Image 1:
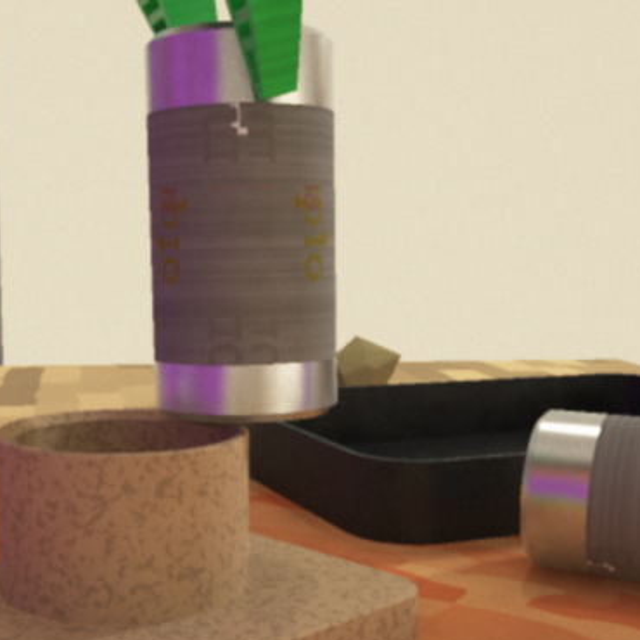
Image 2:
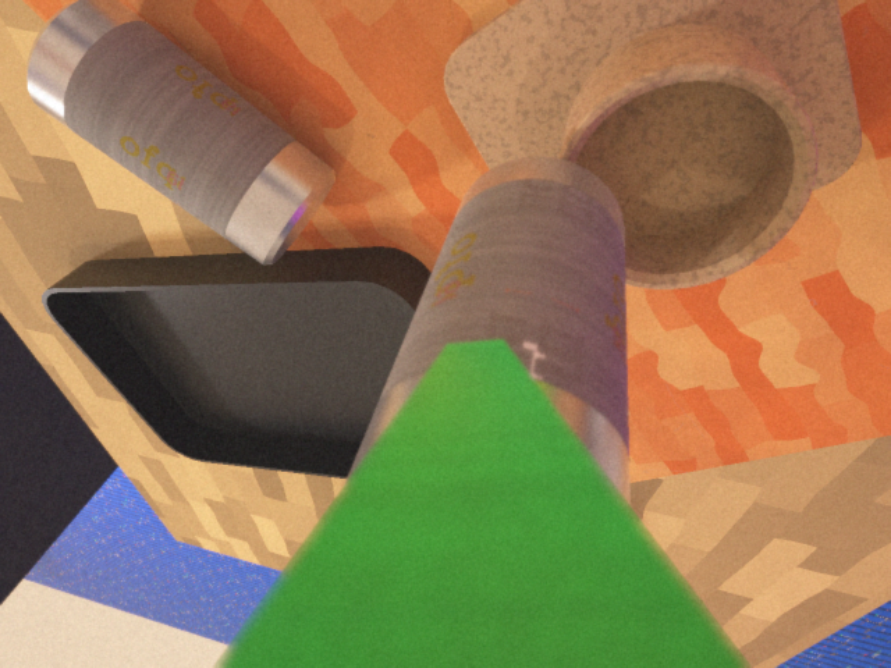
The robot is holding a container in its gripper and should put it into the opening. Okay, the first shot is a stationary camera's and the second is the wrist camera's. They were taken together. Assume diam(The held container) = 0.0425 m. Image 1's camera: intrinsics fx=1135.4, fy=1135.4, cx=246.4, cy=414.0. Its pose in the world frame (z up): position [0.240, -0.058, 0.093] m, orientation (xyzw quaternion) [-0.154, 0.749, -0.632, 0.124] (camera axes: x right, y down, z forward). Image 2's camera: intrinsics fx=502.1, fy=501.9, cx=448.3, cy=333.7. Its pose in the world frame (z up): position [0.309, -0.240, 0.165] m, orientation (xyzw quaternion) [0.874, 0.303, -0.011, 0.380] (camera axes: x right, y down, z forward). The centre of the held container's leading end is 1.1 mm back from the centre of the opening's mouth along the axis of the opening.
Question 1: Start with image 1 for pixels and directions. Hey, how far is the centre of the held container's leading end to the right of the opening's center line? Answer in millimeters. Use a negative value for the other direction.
28
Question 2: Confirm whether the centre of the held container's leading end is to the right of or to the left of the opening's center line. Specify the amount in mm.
Right, 28 mm
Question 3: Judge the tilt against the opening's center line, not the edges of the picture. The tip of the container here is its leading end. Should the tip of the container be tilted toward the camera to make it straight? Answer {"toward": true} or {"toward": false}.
{"toward": false}
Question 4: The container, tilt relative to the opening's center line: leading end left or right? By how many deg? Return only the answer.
Right, 1 deg
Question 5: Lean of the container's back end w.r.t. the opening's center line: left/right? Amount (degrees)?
Left, 1 deg
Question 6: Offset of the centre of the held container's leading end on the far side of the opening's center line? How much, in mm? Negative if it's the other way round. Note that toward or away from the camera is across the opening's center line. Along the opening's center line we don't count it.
17
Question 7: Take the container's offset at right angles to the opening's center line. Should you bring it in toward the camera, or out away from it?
In toward the camera
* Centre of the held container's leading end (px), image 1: [246, 411]
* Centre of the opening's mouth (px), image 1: [122, 429]
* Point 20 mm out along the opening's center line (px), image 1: [121, 338]
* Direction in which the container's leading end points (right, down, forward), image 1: [0.02, 0.99, 0.13]
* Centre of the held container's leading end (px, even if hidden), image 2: [537, 231]
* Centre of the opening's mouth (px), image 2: [674, 194]
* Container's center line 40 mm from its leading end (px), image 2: [516, 338]
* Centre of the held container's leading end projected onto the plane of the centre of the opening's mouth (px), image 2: [538, 229]
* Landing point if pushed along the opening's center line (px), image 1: [246, 415]
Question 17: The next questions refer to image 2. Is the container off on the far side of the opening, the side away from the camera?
Yes
